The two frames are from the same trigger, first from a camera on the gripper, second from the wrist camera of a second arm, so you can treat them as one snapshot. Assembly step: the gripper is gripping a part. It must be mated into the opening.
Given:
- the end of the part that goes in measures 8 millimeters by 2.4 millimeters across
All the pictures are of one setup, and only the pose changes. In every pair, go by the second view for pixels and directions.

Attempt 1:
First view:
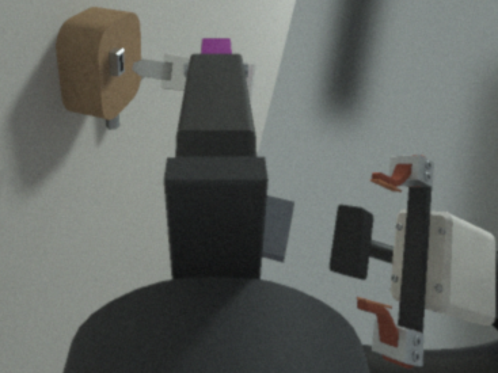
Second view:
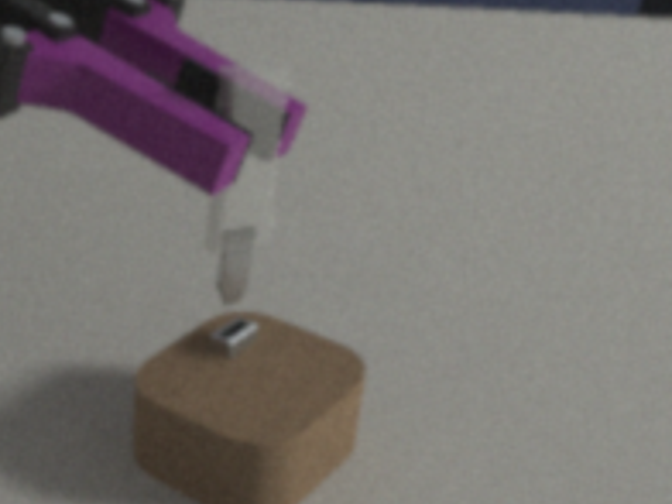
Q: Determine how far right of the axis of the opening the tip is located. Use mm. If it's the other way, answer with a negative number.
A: -1.1
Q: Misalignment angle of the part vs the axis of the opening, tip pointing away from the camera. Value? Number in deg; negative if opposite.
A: -2.1
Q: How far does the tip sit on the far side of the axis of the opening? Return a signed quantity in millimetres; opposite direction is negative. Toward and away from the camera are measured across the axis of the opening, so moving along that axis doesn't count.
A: +0.7
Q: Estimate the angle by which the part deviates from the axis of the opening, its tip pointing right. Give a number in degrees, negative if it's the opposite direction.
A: -1.5

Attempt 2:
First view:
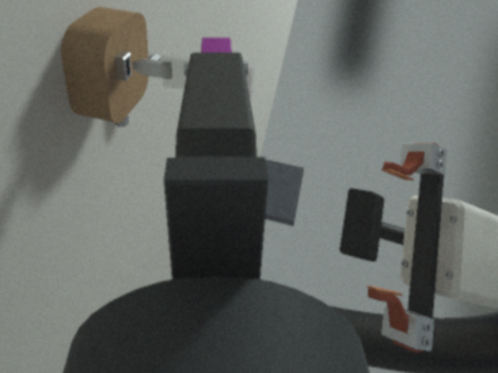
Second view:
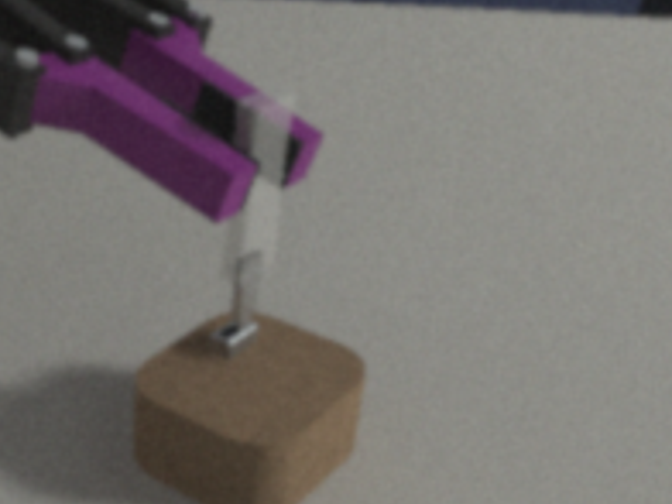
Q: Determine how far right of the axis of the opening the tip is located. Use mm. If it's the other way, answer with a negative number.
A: +1.9
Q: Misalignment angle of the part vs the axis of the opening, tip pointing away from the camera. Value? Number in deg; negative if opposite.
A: -1.2
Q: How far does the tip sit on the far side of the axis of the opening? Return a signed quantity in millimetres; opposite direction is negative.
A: -1.1
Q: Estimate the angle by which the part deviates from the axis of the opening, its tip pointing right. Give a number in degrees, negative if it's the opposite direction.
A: -1.1

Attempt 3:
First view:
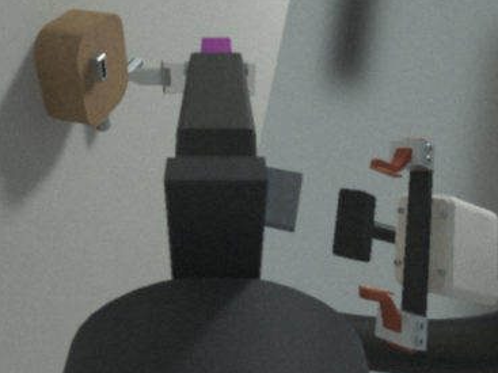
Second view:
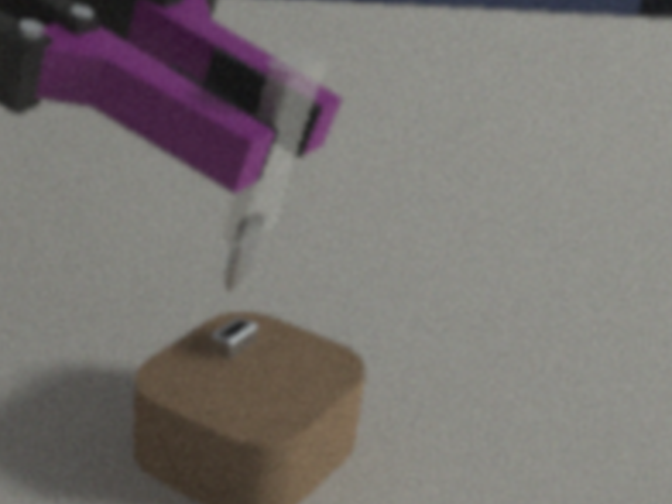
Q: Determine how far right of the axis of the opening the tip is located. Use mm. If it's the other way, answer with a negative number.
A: -1.2
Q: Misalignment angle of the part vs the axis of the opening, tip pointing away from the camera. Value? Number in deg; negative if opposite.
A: +4.4
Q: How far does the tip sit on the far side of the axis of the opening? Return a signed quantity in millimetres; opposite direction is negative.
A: -1.7
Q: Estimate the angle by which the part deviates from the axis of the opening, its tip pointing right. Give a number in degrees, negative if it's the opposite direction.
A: -10.2
